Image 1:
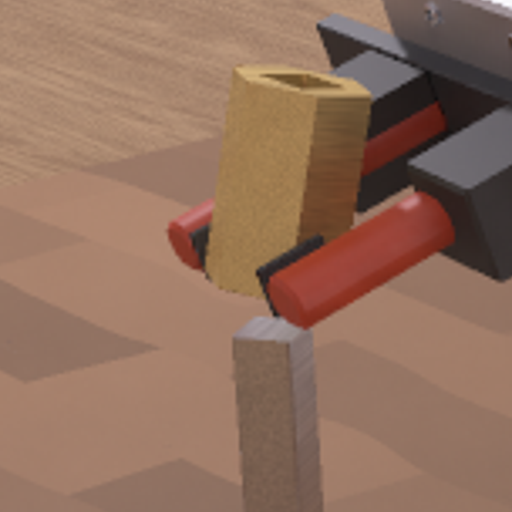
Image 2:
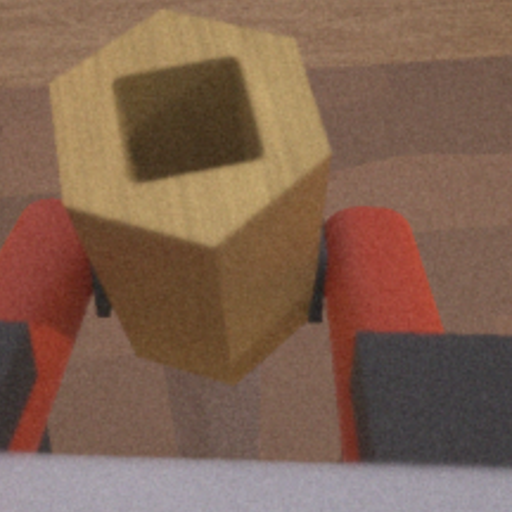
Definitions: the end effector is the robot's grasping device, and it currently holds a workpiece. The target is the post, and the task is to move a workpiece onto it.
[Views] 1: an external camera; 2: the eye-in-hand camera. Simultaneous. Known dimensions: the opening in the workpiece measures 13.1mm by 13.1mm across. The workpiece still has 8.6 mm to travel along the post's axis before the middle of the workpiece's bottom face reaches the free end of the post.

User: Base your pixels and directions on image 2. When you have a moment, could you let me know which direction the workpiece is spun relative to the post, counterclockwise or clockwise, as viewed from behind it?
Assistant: Clockwise
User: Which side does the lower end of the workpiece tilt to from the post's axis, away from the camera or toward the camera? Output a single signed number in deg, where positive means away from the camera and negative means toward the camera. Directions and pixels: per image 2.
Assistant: +12
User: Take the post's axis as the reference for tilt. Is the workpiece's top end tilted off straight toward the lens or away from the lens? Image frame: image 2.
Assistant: Toward the lens, 12 degrees.
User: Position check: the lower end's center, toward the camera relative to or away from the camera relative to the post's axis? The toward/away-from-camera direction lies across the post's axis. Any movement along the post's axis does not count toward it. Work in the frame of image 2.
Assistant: toward
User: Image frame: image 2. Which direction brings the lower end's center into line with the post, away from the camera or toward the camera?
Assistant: away
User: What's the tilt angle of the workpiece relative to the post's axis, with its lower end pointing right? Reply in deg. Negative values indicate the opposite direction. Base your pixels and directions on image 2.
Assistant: +2
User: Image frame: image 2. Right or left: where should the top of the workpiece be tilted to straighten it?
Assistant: right
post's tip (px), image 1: [271, 329]
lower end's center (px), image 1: [272, 285]
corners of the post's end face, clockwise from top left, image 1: [230, 337], [255, 316], [313, 321], [289, 342]
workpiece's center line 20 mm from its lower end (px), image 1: [286, 188]
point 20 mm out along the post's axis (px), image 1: [265, 234]
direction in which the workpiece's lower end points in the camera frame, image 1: [-0.17, 0.96, 0.23]
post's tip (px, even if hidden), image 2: [207, 318]
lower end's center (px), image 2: [214, 293]
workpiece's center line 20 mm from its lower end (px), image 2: [203, 227]
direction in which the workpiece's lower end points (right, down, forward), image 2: [0.03, 0.45, 0.89]
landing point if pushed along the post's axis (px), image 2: [216, 326]
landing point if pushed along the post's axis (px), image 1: [275, 325]
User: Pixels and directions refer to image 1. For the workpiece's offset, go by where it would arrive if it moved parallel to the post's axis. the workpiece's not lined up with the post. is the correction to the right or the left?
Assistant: to the left
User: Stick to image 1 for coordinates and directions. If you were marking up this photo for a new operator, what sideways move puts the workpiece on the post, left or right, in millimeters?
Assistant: Left, 0.7 mm
